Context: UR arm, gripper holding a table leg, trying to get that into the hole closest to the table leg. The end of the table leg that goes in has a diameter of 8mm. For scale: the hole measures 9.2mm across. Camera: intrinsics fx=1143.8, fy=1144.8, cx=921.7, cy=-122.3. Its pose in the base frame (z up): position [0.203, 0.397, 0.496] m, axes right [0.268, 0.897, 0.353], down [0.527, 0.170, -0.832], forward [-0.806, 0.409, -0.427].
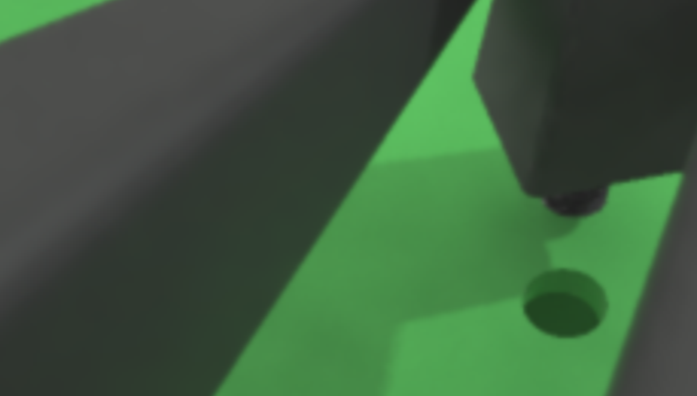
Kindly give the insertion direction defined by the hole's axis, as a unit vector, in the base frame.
[0.00, 0.00, -1.00]
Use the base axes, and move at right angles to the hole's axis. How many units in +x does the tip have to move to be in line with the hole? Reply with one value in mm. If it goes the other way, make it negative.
13.3
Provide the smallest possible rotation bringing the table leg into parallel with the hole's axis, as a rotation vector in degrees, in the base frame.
[-2, 4, 0]
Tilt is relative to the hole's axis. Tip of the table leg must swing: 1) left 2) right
1
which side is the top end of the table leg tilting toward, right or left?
left
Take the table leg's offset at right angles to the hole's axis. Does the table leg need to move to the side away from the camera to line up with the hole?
No
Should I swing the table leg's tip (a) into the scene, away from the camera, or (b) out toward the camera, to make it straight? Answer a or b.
a
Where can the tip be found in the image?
[573, 196]
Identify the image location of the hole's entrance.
[565, 302]
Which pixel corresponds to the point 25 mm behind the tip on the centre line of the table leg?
[615, 21]
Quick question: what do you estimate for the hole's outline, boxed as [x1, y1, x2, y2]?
[522, 268, 608, 338]
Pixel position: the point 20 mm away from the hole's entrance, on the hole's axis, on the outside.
[609, 169]
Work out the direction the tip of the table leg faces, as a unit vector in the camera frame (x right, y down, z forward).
[-0.30, 0.87, 0.39]
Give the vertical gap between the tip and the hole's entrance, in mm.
2.2 mm
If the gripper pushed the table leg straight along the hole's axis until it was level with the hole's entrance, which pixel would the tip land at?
[569, 209]
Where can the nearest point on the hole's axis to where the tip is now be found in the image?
[570, 288]
